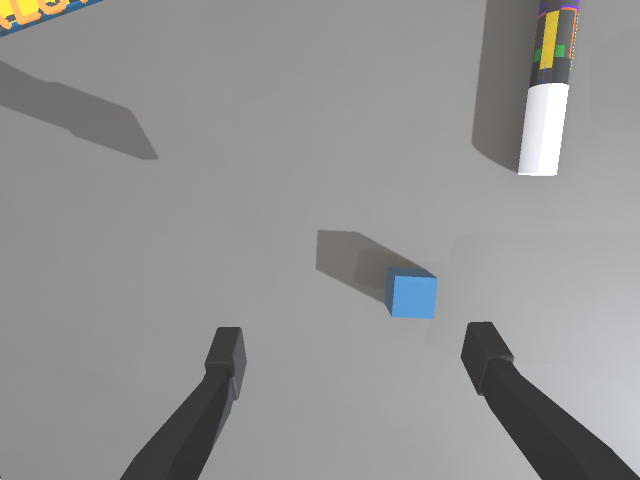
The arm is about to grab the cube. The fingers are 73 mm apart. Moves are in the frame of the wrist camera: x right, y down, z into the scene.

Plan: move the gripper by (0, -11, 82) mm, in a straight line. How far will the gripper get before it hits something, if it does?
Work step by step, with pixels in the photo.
Path of the gripper's tip: (353, 342) to (340, 281)
Height above the table: 72 mm to -11 mm
After 50 mm, a finger hits the cube at (423, 310).
Answer: About 50 mm

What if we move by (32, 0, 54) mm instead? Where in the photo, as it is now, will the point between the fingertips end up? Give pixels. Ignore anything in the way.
(408, 310)

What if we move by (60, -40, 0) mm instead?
(533, 222)
